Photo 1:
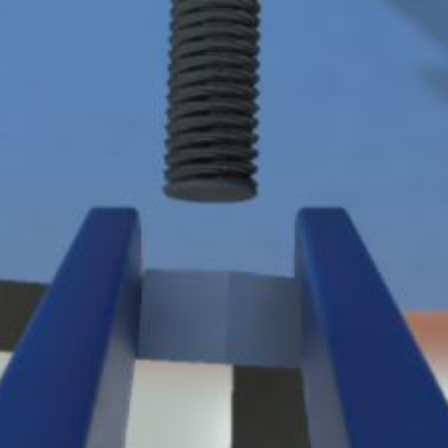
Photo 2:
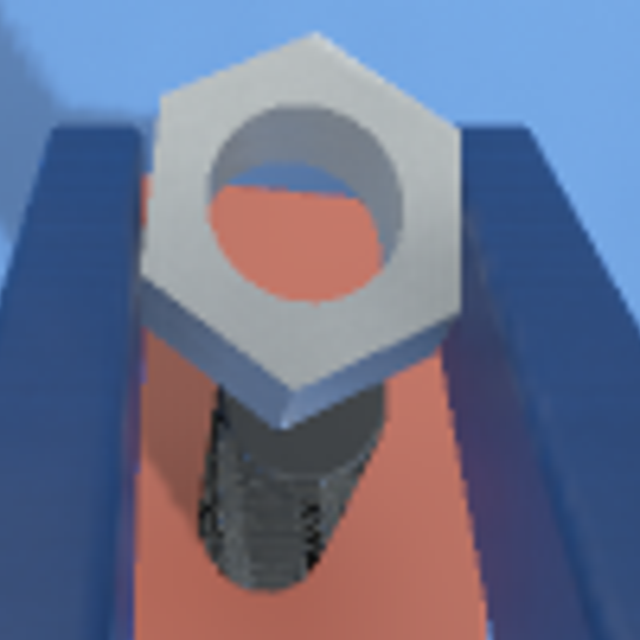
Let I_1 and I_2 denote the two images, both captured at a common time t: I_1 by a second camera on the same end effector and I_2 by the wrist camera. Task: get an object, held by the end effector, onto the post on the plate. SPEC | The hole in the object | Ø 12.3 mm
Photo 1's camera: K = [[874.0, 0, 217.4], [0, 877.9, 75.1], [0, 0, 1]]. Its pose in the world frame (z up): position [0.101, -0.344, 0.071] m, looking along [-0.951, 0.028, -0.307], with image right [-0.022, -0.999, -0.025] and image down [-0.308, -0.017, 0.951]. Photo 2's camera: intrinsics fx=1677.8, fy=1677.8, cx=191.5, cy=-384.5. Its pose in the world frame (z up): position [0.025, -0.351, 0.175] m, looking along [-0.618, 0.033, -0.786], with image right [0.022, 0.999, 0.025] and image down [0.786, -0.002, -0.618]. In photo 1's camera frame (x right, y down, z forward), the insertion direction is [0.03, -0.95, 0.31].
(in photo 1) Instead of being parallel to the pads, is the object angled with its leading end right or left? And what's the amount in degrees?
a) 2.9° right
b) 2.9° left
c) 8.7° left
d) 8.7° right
a
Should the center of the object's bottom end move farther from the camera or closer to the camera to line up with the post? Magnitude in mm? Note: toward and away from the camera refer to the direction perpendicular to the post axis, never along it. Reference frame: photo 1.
Closer, 6.3 mm
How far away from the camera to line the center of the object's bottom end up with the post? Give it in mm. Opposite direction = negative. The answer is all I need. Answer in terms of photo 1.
-6.3
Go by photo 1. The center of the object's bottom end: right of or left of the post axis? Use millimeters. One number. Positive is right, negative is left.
1.4
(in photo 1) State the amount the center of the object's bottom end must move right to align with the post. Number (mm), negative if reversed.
-1.4
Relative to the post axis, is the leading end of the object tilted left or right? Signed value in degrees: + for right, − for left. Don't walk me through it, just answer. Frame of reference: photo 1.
1.5
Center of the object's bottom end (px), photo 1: [219, 277]
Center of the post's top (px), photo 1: [210, 195]
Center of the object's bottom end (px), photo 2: [289, 252]
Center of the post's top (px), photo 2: [303, 389]
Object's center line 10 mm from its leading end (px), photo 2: [305, 200]
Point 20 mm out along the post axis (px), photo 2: [329, 303]
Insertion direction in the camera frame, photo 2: [-0.03, 0.62, 0.79]
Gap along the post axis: 9.1 mm
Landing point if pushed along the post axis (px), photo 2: [280, 293]
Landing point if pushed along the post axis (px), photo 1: [221, 204]
